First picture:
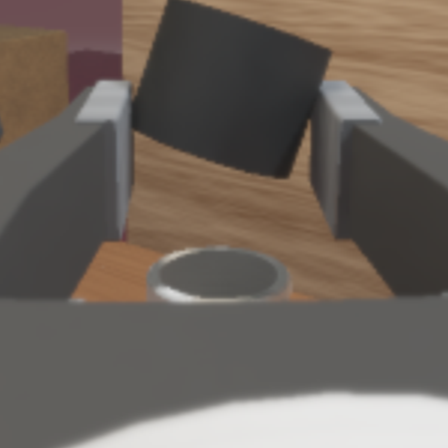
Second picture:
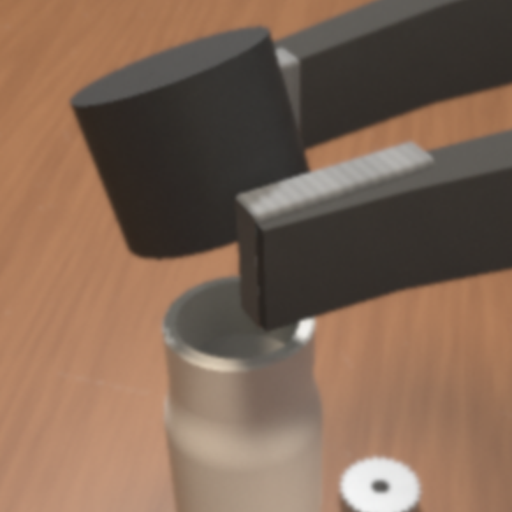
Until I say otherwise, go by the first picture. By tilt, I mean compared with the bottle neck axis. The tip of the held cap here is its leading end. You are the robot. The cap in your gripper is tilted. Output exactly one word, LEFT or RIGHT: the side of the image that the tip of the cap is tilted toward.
LEFT
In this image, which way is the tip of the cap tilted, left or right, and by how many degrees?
Left, 18 degrees
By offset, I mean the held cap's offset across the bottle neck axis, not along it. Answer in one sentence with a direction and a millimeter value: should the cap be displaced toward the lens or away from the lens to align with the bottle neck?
It should be displaced 3.7 mm toward the lens.
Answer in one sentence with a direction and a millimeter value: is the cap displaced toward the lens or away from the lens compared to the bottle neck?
It is displaced 3.7 mm away from the lens.
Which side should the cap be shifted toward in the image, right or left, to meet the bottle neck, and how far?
Right, 2.5 mm
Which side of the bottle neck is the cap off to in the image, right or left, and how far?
Left, 2.5 mm
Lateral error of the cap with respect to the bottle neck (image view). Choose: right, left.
Left
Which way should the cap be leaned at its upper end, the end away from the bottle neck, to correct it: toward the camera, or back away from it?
Toward the camera
